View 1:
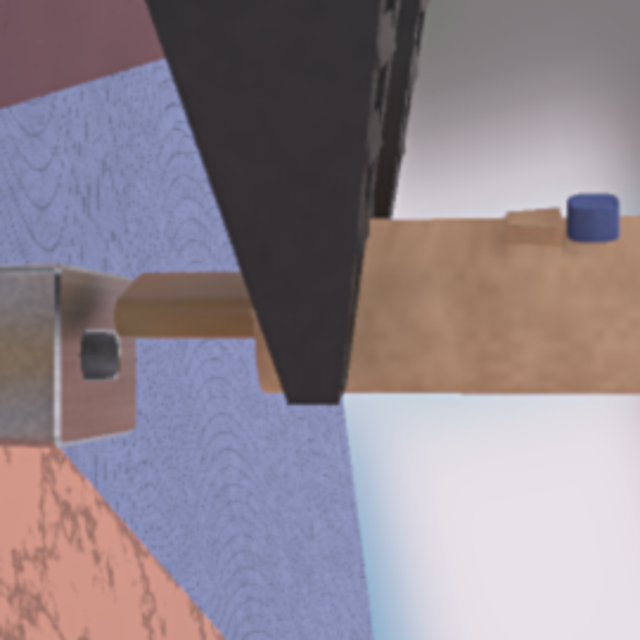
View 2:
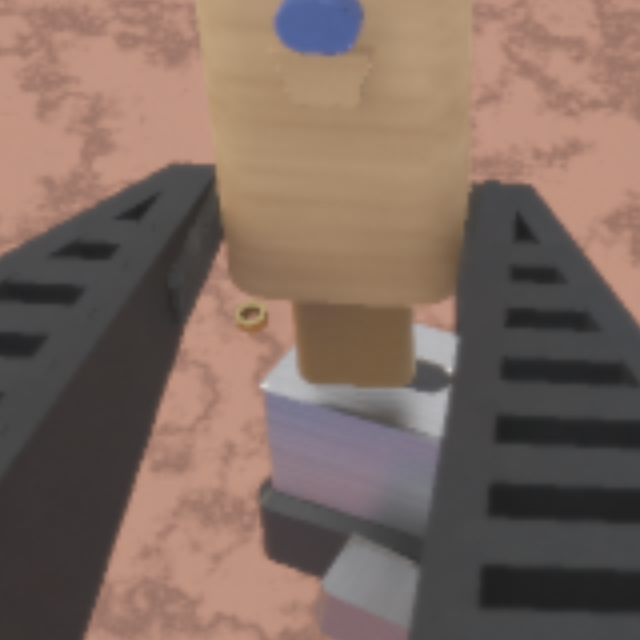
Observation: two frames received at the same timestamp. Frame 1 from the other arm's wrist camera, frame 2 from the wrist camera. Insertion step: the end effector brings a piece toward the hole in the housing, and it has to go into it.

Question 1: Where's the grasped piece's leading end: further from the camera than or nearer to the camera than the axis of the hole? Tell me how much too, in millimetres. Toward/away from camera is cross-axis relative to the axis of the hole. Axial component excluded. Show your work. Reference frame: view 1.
View 1: leading end at (131, 304), hole at (101, 355)
View 2: leading end at (356, 374), hole at (396, 367)
Let g be the gap along the axis, d the offset away from view 1's camera, and s the offset downward in view 1
s ≈ -4.3 mm
In view 1 it looks 2.5 mm out along the axis: 0.95 g + 0.3 d + 0.01 s = 2.5
In view 2 it looks -3.6 mm across the axis (right is positive): -0.89 d + 0.45 s = -3.6
Solving: g = 2.1 mm, d = 1.9 mm
So: Further, 1.9 mm
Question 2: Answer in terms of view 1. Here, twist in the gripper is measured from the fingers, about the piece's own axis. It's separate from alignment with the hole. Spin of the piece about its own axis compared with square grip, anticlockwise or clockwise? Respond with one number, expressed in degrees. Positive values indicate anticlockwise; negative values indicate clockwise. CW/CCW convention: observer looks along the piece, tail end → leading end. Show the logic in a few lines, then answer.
Across its leading end, its midline runs from (129, 285) to (132, 323)
Square in the fingers, that would run from (129, 285) to (132, 323)
So it's rolled about 0°
So: 0
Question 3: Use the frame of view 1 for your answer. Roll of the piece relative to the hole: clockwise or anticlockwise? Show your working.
Across its leading end, its midline runs from (129, 285) to (132, 323)
Matched to the hole, that would run from (131, 285) to (131, 324)
So it's rolled about 19° anticlockwise
So: Anticlockwise
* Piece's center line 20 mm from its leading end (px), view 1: (362, 303)
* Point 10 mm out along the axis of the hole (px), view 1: (216, 355)
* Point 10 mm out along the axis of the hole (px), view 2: (394, 284)
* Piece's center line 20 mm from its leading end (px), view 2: (347, 191)
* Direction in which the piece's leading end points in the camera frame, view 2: [-0.08, 0.82, 0.57]
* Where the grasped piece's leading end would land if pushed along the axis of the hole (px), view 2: (357, 391)
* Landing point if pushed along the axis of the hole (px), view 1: (107, 304)
